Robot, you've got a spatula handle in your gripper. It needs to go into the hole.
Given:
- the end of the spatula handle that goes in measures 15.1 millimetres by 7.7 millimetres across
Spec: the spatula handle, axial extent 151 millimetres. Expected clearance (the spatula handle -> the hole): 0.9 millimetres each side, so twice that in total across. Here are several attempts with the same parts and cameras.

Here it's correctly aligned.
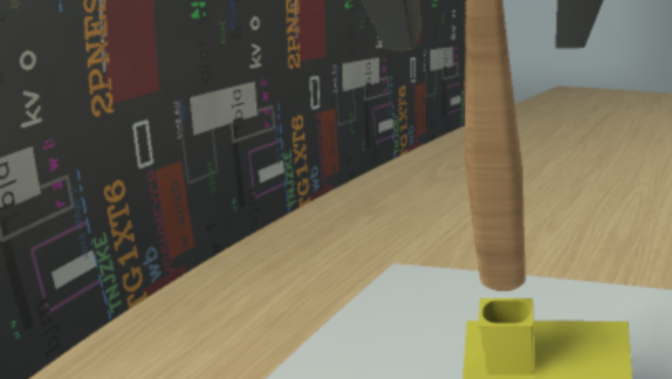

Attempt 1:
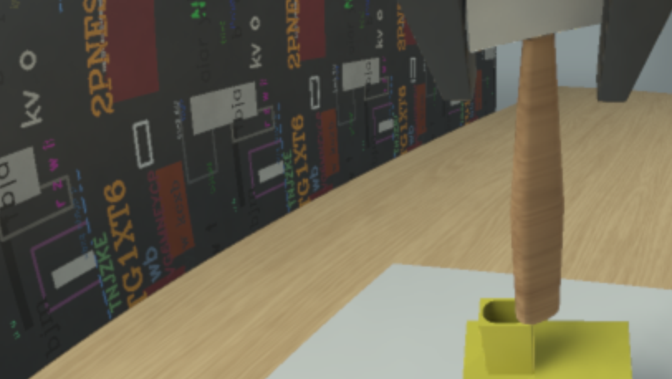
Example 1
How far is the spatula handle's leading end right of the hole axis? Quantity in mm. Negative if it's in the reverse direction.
11
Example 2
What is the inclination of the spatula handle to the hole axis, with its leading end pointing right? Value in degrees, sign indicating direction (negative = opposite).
0
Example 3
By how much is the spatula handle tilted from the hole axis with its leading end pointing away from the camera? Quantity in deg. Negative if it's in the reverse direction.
0
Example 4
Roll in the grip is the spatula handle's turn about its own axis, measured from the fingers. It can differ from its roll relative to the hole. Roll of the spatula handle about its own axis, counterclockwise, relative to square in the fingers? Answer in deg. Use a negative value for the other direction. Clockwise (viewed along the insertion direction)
24
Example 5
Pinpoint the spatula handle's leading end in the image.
(538, 316)

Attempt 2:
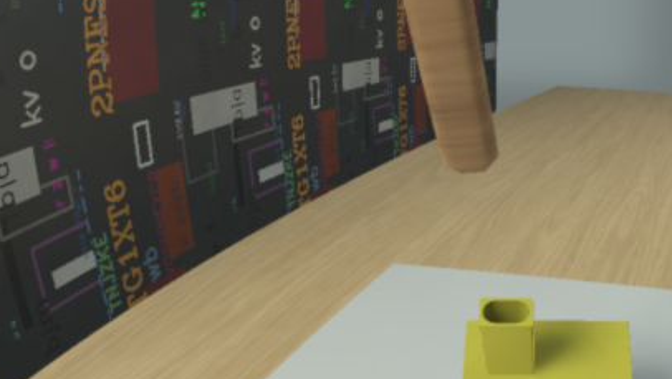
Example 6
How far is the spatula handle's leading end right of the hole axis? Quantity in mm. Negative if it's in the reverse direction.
-6
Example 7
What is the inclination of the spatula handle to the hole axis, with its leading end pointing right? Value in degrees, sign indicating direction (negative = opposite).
5
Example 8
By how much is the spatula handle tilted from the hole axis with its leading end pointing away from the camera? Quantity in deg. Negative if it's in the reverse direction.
-5
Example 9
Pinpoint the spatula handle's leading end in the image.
(473, 167)
